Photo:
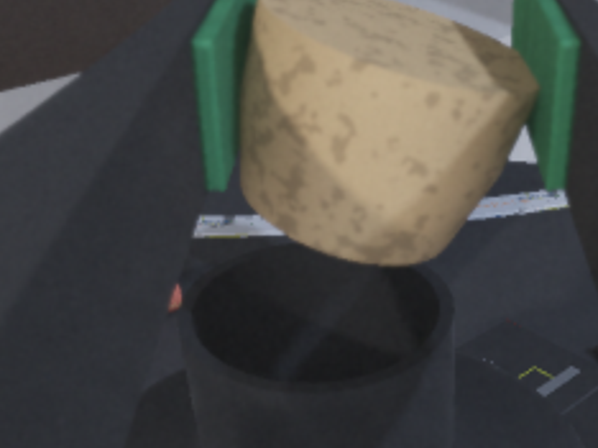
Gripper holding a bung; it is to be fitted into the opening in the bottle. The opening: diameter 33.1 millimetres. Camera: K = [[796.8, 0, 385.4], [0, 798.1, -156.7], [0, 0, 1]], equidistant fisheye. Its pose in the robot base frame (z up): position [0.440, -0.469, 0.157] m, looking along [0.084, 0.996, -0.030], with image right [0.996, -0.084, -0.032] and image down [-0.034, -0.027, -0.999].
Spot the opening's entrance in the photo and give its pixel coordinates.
(315, 307)
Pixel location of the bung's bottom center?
(346, 204)
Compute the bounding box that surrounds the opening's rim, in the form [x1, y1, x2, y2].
[191, 247, 439, 383]
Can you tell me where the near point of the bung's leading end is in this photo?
(352, 260)
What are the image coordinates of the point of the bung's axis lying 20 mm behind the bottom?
(394, 59)
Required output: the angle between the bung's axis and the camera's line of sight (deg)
64°
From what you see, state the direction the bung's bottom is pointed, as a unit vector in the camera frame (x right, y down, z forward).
[-0.30, 0.95, 0.01]
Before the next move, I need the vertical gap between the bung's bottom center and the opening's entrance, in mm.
17.0 mm
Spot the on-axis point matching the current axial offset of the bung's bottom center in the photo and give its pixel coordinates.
(306, 199)
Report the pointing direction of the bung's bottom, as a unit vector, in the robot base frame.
[-0.33, 0.01, -0.94]
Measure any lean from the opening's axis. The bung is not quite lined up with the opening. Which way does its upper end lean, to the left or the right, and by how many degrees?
To the right, 19°
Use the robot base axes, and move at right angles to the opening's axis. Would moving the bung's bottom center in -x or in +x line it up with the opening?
-x
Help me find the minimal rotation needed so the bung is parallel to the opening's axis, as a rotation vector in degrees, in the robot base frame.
[0, -19, 0]
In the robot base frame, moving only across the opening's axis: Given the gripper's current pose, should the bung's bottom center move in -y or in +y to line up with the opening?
+y
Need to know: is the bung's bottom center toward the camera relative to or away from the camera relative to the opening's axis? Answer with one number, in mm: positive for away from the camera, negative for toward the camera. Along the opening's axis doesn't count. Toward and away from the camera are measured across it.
-2.0
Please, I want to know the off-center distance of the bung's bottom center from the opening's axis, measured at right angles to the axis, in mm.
5.2 mm
